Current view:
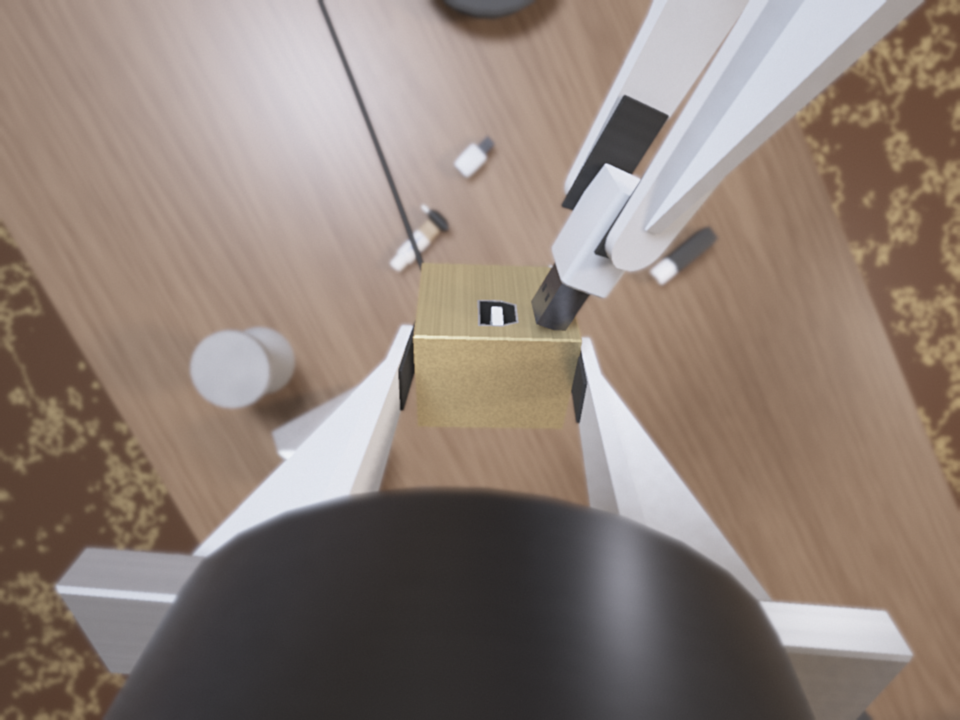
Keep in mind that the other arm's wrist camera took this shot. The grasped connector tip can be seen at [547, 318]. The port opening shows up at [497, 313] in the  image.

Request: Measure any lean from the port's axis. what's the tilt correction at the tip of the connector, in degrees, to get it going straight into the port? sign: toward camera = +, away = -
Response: -5°
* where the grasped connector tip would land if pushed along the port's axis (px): [547, 323]

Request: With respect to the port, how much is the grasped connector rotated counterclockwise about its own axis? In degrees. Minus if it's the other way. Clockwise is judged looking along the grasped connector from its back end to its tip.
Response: 2
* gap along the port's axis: 1.4 mm
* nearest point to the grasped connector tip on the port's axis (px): [498, 307]

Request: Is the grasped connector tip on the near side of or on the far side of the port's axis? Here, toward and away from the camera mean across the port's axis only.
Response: near side

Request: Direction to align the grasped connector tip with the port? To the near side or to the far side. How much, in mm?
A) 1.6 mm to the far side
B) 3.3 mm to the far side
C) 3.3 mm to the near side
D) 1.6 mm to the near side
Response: A
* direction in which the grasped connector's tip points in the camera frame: [-0.41, 0.70, 0.59]

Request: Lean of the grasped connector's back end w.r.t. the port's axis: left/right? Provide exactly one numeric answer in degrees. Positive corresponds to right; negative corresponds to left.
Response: 21

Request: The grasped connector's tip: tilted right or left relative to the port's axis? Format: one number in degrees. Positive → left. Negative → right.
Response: 21
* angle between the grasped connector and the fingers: 0 degrees
